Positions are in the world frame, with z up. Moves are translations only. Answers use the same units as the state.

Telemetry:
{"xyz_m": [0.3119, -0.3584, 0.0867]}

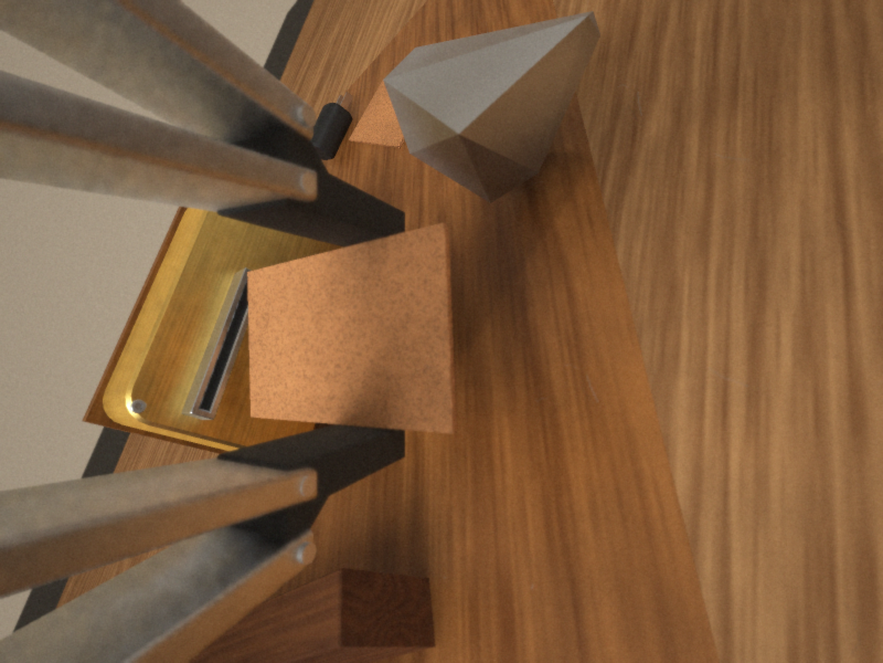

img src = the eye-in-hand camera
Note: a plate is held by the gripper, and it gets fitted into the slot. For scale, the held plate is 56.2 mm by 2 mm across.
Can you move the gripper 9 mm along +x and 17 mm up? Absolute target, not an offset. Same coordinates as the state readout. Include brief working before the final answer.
Now at [0.3119, -0.3584, 0.0867]
Move by [0.0090, 0.0000, 0.0170]
x: 0.3119 + 0.0090 = 0.3209
y: -0.3584 + 0.0000 = -0.3584
z: 0.0867 + 0.0170 = 0.1037
So: [0.3209, -0.3584, 0.1037]
